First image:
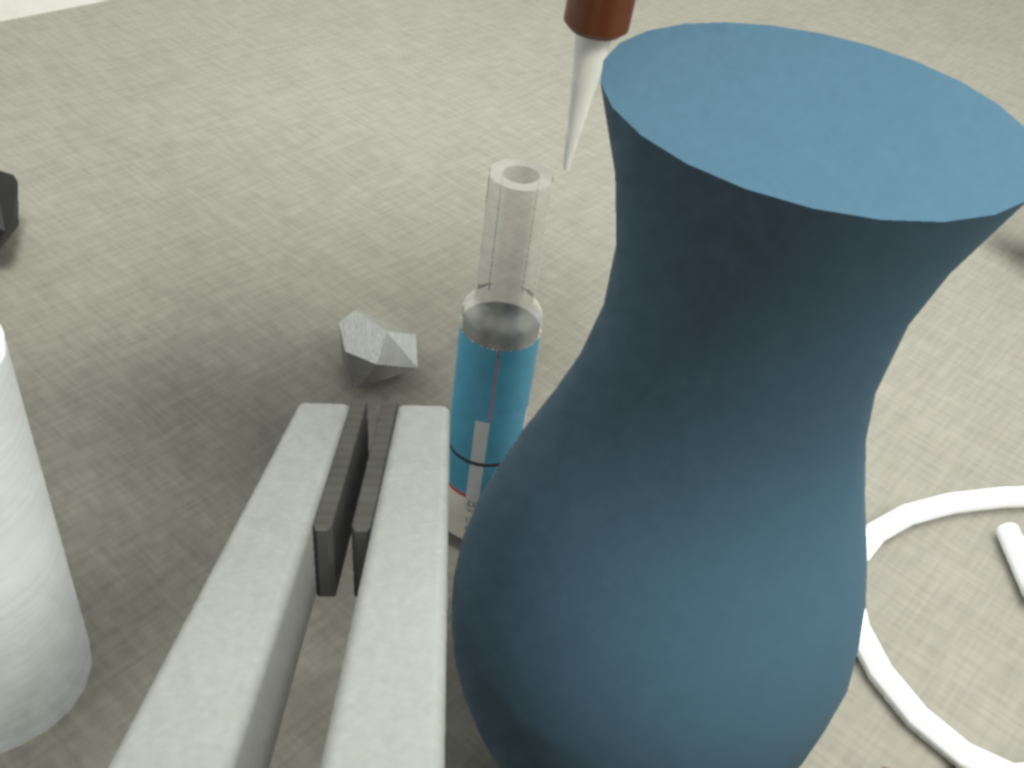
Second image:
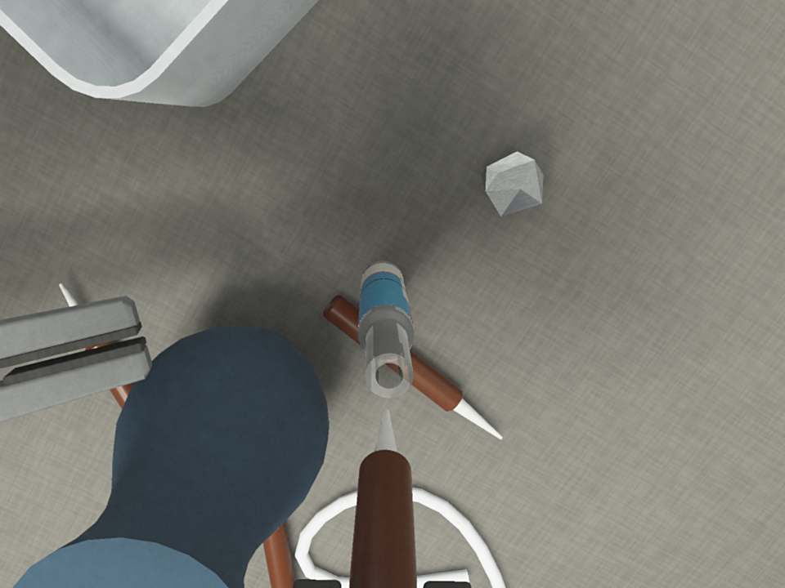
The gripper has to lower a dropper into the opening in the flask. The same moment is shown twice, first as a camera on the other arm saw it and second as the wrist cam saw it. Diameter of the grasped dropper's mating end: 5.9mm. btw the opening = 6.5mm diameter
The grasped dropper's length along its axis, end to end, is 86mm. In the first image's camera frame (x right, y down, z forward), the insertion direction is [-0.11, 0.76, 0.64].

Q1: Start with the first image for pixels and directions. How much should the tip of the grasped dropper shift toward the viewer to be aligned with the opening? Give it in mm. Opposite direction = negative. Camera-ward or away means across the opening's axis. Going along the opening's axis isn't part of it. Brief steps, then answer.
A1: The first image: tip at [565, 168], opening at [521, 174]
The second image: tip at [386, 411], opening at [389, 375]
Let g be the gap along the axis, d the offset away from the first image's camera, and s the offset to the right in the first image
s ≈ 7.4 mm
In the first image it looks 2.0 mm out along the axis: 0.88 g + 0.47 d - 0.01 s = 2.0
In the second image it looks -1.3 mm across the axis (right is positive): 1.0 d + 0.03 s = -1.3
Solving: g = 3.2 mm, d = -1.5 mm
Final answer: -1.5

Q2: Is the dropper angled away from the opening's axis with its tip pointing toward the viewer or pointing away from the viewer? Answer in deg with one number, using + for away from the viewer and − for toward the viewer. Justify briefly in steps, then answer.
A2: Tip at [565, 168]
20 mm back along its center line: [589, 56]
If it were straight, that would be at [585, 53]
The difference has a component of 1.8 px toward the viewer
At about 2.42 px/mm, that's 1.8 / 2.42 = 0.7 mm
Its rear end leans asin(0.7 / 20) = 2° that way, so its tip points away from the viewer
Final answer: 2

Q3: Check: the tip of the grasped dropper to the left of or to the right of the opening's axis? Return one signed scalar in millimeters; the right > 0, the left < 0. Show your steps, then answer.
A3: Tip at [565, 168], opening at [521, 174]
Gap along the axis ≈ 3.2 mm
Pushed straight in, it lands at [563, 185]
Its miss has a component of 43.0 px to the right
Scale that way ≈ 5.79 px/mm
Offset = 43.0 / 5.79 = 7.4 mm
Final answer: 7.4

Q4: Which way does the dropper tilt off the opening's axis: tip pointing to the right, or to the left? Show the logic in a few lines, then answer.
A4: Tip at [565, 168]
20 mm back along its center line: [589, 56]
If it were straight, that would be at [585, 53]
The difference has a component of 4.3 px to the right
At about 6.39 px/mm, that's 4.3 / 6.39 = 0.7 mm
Its rear end leans asin(0.7 / 20) = 2° that way, so its tip points to the left
Final answer: left
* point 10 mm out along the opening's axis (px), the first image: [528, 120]
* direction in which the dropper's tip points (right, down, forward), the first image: [-0.14, 0.73, 0.67]
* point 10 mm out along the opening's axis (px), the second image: [390, 393]
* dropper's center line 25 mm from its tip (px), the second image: [385, 471]
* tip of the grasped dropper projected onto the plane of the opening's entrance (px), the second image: [386, 405]
